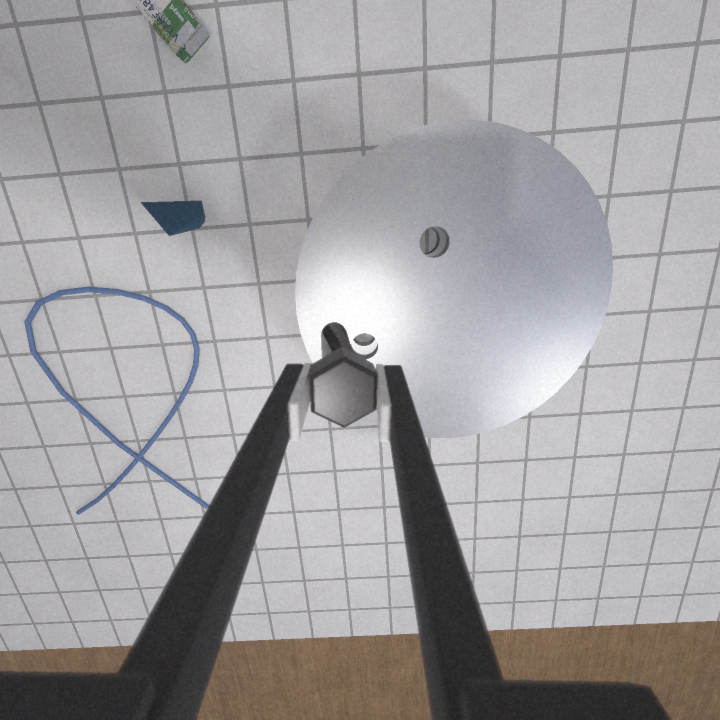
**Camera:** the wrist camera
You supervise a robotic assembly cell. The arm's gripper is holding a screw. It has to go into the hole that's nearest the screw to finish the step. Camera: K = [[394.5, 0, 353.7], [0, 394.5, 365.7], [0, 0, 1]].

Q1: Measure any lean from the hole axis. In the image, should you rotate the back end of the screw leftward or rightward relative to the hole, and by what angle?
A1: Leftward, 6°
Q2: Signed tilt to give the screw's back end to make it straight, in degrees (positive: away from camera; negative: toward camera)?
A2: +2°
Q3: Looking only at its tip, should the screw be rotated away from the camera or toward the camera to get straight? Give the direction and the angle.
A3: Toward the camera, 2°
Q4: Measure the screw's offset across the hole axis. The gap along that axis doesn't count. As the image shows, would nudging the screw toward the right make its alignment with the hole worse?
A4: No
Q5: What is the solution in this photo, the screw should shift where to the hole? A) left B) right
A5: B
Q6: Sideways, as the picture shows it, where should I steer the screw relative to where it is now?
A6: Further right
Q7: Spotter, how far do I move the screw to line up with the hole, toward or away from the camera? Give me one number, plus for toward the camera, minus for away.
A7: -9.0 mm
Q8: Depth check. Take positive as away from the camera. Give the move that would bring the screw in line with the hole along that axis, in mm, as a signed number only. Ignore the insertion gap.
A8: +9.0
